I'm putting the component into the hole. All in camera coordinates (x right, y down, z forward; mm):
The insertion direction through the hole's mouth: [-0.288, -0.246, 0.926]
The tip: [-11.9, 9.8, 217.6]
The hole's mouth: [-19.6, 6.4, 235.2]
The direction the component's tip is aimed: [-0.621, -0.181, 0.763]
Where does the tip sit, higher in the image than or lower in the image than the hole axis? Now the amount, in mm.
1.3 mm higher
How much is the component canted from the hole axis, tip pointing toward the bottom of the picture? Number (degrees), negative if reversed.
1
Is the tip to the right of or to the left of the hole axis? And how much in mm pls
2.3 mm right
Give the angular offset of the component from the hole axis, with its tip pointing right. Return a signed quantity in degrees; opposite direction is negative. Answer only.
-22
